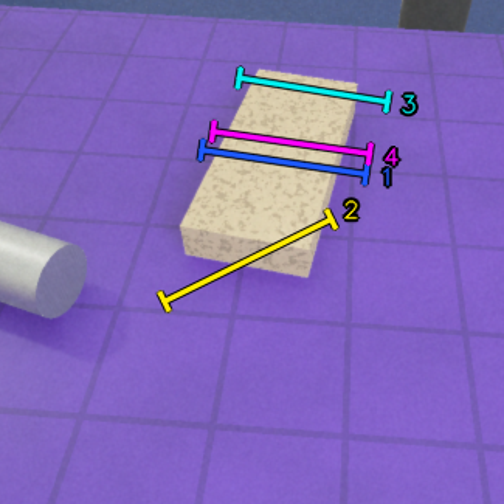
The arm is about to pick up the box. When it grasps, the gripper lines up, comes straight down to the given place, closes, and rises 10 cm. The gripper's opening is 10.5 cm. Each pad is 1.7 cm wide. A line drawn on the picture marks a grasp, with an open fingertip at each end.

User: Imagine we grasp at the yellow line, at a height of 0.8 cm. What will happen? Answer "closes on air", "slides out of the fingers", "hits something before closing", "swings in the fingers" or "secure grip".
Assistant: hits something before closing
